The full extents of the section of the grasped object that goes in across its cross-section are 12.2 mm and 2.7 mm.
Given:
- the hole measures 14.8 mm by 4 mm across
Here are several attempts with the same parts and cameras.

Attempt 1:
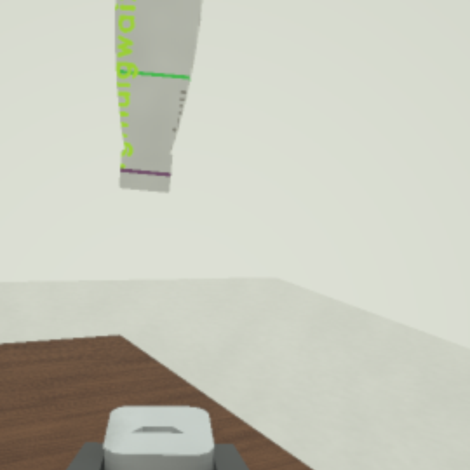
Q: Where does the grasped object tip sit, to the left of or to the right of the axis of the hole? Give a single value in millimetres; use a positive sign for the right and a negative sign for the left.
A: -3.7
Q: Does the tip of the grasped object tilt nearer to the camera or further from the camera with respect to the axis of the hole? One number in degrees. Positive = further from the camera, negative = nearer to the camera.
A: 0
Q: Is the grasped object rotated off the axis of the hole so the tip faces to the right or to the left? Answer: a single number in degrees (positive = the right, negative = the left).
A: -5
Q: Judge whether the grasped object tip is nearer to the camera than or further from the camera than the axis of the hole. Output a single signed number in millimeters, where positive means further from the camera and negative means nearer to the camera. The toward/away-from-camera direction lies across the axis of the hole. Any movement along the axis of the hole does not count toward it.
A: -2.4

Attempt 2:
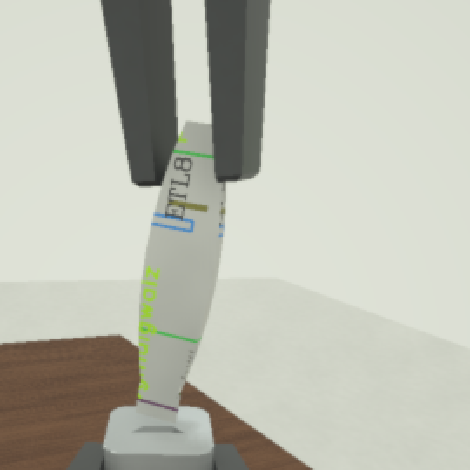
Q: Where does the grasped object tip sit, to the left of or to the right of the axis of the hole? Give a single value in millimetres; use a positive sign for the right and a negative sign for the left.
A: -0.3
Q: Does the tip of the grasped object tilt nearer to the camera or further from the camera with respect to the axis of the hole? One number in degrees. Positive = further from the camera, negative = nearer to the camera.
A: 0
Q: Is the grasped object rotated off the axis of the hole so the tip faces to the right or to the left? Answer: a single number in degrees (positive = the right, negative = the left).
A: -8
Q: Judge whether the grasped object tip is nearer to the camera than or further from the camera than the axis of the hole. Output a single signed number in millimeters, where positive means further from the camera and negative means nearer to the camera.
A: 3.1

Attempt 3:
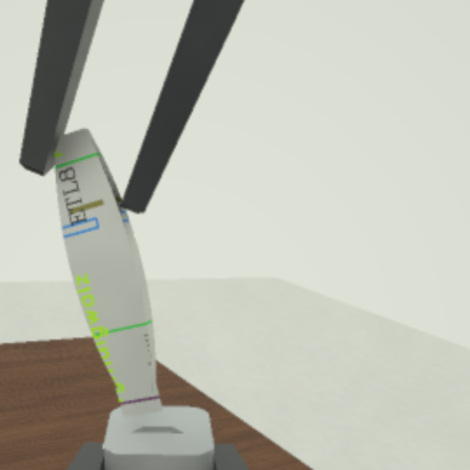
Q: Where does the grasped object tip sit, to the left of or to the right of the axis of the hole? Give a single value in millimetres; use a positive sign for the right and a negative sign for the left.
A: -3.7
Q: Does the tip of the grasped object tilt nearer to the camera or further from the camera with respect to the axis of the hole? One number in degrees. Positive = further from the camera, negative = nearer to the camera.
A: -9
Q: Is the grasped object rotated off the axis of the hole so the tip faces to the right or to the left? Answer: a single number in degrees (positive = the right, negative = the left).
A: 14
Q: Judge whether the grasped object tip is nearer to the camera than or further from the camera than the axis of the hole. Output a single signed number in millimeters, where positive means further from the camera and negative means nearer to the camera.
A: 4.1

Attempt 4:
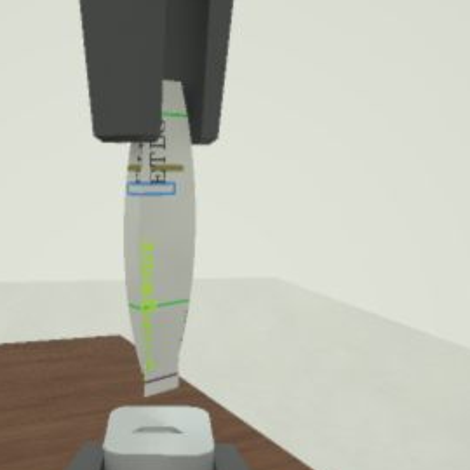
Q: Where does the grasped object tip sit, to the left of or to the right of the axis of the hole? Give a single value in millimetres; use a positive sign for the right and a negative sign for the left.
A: 0.1
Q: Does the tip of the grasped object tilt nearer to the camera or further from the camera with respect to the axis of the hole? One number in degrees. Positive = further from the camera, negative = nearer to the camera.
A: 0
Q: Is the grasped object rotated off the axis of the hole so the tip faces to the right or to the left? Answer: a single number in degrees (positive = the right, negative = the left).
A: 0
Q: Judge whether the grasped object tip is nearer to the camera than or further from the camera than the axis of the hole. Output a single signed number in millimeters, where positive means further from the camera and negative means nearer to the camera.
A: 1.8

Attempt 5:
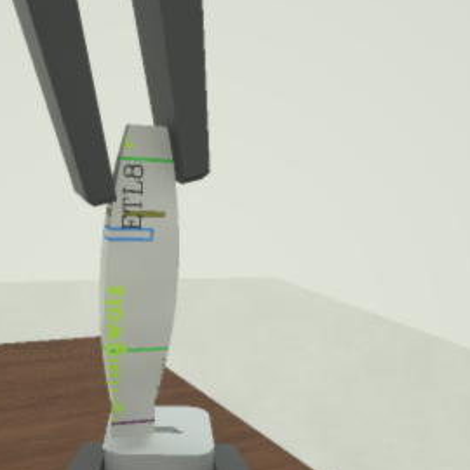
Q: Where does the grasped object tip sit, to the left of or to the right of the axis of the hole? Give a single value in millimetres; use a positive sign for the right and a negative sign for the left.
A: -7.4
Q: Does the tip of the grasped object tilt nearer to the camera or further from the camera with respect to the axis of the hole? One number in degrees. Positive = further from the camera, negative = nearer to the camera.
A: 1
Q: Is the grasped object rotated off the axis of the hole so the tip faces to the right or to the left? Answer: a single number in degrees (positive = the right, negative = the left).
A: -3
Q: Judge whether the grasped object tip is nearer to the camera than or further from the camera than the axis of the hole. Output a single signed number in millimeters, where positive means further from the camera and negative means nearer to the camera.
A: -4.5

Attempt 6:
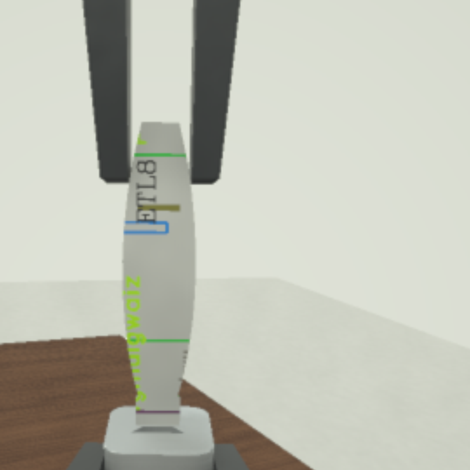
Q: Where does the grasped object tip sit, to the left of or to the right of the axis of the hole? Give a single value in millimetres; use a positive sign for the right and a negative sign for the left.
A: 0.0
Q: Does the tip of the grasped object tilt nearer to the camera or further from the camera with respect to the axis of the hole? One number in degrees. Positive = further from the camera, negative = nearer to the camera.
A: 0
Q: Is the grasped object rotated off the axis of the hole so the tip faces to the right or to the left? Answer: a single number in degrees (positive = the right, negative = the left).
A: 0
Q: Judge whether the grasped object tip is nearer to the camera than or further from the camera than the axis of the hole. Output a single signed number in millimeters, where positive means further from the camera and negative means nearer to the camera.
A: 0.0

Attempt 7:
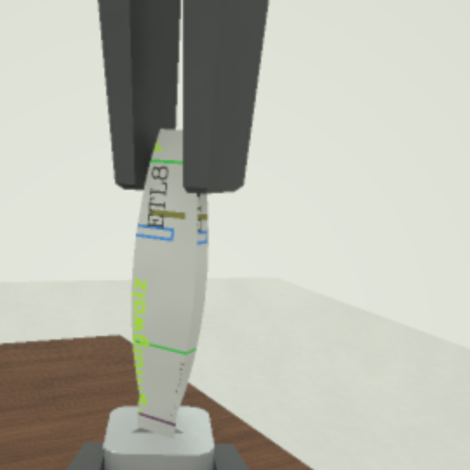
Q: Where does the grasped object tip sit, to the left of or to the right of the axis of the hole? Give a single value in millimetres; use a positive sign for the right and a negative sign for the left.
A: 0.1
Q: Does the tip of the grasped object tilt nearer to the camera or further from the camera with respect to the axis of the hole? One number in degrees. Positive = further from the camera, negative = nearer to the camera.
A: -1
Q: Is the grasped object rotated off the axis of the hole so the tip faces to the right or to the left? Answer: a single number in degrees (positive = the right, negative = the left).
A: -3
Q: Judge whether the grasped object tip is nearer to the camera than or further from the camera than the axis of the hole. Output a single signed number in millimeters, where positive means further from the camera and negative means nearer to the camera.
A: -1.8

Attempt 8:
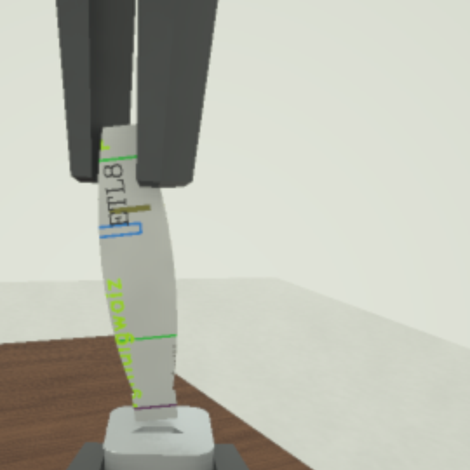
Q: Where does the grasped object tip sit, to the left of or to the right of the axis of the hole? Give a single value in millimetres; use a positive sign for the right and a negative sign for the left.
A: -0.3
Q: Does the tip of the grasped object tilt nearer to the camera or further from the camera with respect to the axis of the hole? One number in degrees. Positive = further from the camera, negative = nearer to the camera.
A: 2
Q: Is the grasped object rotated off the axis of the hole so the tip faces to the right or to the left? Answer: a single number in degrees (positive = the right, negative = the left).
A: 7
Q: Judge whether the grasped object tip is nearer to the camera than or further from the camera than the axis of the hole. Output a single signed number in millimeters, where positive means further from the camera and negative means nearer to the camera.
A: 4.1
